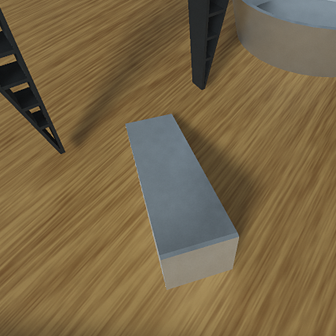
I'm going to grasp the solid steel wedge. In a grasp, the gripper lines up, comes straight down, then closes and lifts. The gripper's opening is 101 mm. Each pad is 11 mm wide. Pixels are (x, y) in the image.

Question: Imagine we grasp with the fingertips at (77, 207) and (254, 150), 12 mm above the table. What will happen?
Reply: The fingers miss it, and close on air.
